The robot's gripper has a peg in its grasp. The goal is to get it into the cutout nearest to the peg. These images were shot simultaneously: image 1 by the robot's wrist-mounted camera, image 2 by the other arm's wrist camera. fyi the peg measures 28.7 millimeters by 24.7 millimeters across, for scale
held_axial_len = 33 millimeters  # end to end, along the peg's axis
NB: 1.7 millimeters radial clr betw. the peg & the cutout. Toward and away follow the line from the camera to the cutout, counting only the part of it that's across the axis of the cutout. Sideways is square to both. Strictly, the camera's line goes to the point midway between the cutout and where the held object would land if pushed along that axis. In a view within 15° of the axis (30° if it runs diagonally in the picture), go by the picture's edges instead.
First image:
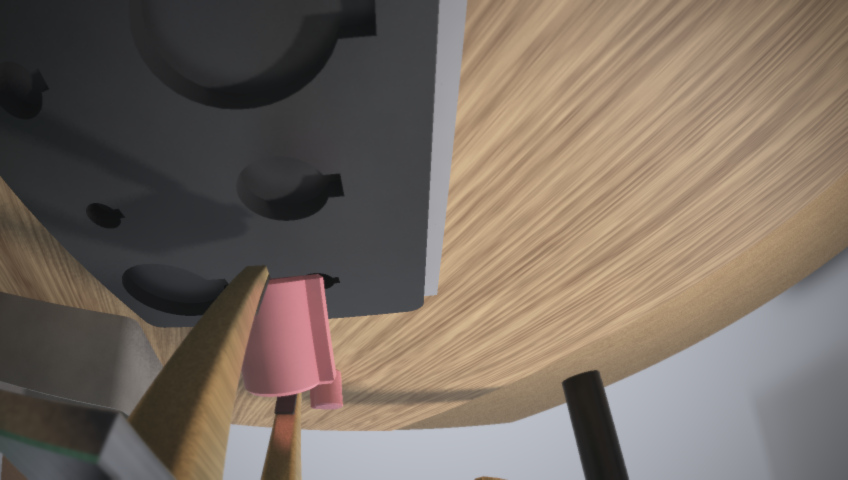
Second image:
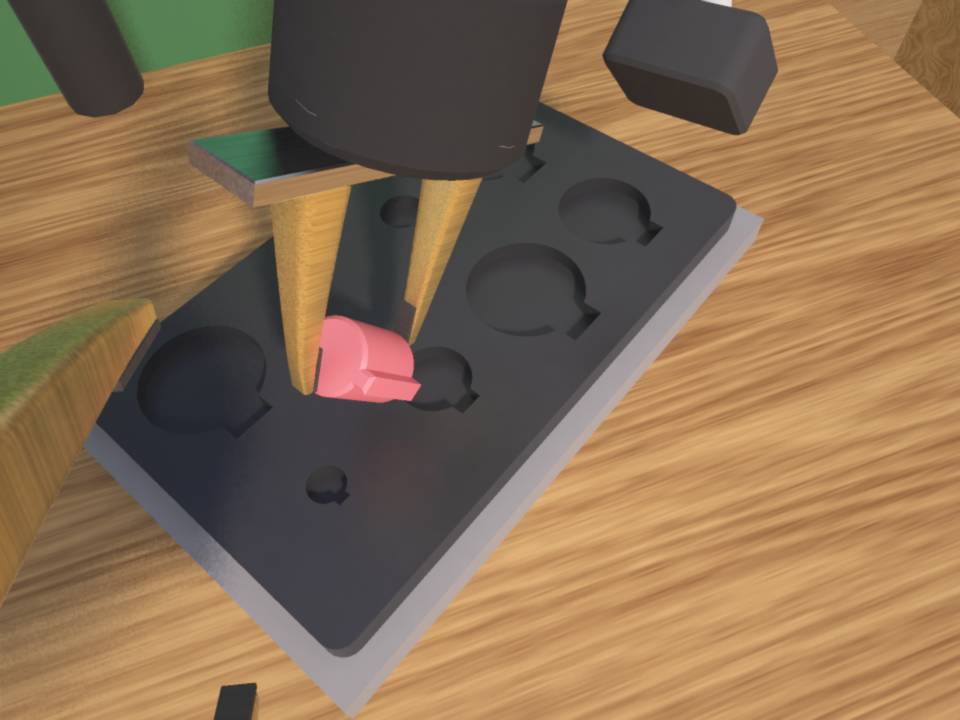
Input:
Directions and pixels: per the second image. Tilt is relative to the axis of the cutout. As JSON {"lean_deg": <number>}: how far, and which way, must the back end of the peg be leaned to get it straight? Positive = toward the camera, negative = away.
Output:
{"lean_deg": -21.6}

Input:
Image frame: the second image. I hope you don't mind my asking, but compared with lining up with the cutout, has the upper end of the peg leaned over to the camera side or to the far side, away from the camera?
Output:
Camera side

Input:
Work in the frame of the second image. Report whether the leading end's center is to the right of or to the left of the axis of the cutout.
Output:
left

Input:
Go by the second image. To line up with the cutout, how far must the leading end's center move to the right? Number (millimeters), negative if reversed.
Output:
17.0

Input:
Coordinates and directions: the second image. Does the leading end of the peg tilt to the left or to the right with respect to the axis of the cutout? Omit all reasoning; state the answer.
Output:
right

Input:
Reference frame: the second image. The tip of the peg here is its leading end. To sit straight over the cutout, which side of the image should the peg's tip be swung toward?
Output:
Left

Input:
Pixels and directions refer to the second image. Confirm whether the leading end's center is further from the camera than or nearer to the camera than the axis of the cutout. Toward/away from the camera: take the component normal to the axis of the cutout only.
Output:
nearer

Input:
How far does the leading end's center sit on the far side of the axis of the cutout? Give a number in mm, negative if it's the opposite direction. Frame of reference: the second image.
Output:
-3.7

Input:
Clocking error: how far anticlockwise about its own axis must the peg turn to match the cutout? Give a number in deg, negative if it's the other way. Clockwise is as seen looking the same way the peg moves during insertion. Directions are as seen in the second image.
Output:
0.5
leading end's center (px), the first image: (268, 279)
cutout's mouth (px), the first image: (282, 191)
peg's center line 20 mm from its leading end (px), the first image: (277, 344)
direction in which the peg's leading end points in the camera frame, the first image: [-0.12, -0.99, 0.04]
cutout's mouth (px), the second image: (434, 377)
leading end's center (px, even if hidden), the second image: (382, 366)
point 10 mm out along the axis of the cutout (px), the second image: (431, 363)
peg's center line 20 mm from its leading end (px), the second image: (352, 360)
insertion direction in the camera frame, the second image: [0.03, 0.55, 0.84]
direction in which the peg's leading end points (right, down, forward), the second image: [0.36, 0.11, 0.93]
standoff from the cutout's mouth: 20.0 mm
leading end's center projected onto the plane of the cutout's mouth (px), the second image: (390, 396)
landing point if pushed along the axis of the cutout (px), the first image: (273, 225)

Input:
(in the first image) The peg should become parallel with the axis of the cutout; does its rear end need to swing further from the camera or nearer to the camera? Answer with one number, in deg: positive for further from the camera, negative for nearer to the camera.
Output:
-30.3

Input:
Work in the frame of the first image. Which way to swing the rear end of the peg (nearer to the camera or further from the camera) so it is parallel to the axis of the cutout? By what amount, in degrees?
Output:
30.3° nearer
